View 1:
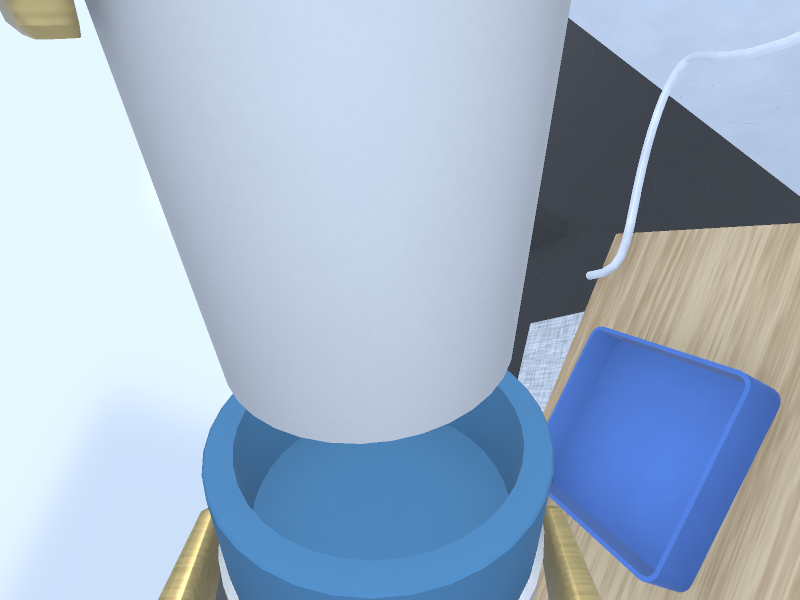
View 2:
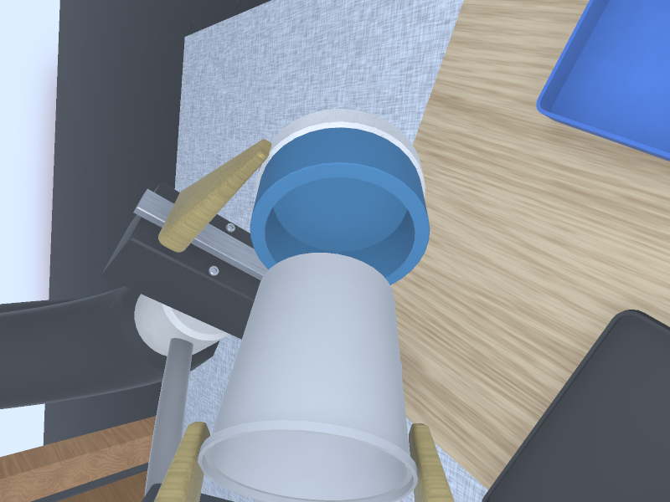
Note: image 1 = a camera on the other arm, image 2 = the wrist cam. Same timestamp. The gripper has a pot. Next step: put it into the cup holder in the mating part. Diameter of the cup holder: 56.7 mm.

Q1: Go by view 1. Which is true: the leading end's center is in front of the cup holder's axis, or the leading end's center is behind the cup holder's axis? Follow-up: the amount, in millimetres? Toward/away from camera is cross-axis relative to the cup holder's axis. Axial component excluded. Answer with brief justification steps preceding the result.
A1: View 1: leading end at (368, 332), cup holder at (379, 426)
View 2: leading end at (326, 300), cup holder at (339, 239)
Let g be the gap along the axis, d the offset away from view 1's camera, and s the offset to the right in view 1
s ≈ -1.2 mm
In view 1 it looks 14.9 mm out along the axis: 0.71 g + 0.71 d + 0.01 s = 14.9
In view 2 it looks 21.0 mm out along the axis: 0.68 g - 0.6 d + 0.44 s = 21.0
Solving: g = 26.7 mm, d = -5.7 mm
=> 5.7 mm in front
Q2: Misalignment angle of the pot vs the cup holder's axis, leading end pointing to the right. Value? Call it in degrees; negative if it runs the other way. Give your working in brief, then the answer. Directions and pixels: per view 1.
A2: Leading end at (368, 332)
30 mm back along its center line: (352, 151)
If it were straight, that would be at (360, 149)
The difference has a component of 8.0 px to the left
At about 7.55 px/mm, that's 8.0 / 7.55 = 1.1 mm
Its rear end leans asin(1.1 / 30) = 2° that way, so its leading end points to the right
=> +2
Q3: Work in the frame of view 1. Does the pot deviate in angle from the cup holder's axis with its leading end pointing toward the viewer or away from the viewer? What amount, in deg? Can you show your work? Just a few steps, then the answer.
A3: Leading end at (368, 332)
30 mm back along its center line: (352, 151)
If it were straight, that would be at (360, 149)
The difference has a component of 2.4 px toward the viewer
At about 2.09 px/mm, that's 2.4 / 2.09 = 1.1 mm
Its rear end leans asin(1.1 / 30) = 2° that way, so its leading end points away from the viewer
=> 2° away
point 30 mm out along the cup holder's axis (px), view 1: (374, 297)
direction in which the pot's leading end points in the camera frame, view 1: [0.04, 0.83, 0.56]
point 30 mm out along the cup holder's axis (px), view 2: (338, 300)
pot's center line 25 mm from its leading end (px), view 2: (319, 365)
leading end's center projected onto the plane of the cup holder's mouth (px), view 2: (328, 246)
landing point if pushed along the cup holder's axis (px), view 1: (374, 448)
